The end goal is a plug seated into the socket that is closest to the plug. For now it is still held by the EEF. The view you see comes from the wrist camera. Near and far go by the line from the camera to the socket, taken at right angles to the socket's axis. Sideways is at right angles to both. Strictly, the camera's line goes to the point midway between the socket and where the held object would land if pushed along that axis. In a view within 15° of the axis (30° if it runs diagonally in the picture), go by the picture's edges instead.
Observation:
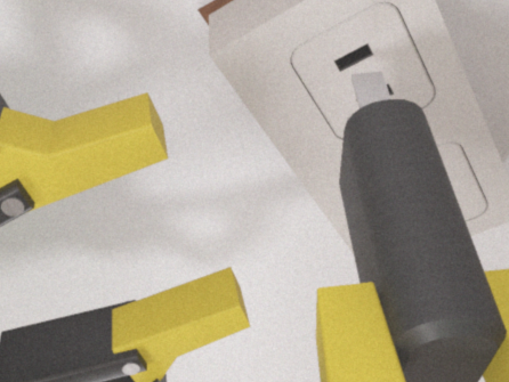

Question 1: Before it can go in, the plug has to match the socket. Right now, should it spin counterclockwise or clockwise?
counterclockwise
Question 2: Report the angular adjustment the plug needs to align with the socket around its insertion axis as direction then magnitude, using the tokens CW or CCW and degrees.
CCW 27
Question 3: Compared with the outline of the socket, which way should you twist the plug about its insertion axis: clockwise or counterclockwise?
Twist it counterclockwise.
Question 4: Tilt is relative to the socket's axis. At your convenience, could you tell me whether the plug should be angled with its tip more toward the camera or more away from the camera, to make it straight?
Away
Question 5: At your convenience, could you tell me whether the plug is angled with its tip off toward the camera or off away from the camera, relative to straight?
Toward
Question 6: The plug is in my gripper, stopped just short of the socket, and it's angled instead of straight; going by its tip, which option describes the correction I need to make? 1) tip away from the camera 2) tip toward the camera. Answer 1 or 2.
1
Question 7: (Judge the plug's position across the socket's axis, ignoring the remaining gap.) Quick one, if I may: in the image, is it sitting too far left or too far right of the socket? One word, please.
left
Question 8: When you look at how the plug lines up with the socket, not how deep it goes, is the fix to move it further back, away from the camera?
Yes
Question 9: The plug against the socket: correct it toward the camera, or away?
away
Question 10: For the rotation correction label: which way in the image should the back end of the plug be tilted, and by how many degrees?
Right, 3°
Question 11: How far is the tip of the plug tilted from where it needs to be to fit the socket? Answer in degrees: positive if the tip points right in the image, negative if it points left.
+3°
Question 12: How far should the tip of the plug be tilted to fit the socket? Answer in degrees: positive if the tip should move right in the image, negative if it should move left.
-3°
